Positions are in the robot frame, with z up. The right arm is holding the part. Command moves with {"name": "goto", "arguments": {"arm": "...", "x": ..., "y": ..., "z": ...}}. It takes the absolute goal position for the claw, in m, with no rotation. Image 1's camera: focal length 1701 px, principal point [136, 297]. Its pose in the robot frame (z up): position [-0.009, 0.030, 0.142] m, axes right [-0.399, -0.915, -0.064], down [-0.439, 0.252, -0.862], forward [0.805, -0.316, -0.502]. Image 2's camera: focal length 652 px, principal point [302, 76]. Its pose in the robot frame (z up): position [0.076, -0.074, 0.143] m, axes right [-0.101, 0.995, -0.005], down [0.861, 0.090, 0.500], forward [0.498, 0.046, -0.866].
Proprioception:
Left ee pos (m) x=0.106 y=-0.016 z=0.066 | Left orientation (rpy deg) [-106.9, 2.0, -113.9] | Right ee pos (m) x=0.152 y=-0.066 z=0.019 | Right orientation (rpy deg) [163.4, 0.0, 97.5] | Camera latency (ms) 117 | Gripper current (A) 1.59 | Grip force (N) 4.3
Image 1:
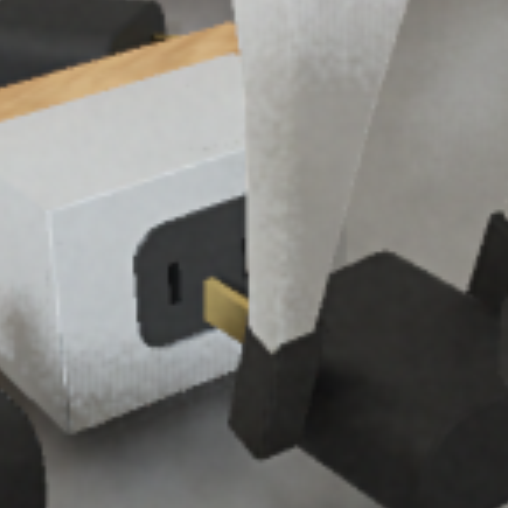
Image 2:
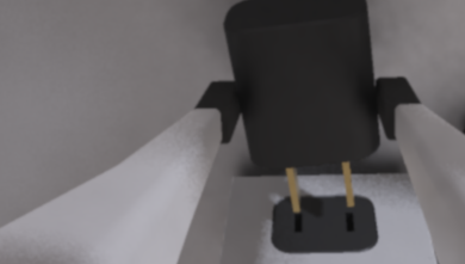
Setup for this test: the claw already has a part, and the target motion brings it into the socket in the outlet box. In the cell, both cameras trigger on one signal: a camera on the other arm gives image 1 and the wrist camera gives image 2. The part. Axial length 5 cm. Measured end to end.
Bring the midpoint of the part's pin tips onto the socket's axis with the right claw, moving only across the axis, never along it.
{"name": "goto", "arguments": {"arm": "right", "x": 0.152, "y": -0.066, "z": 0.017}}

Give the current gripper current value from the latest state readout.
1.59 A
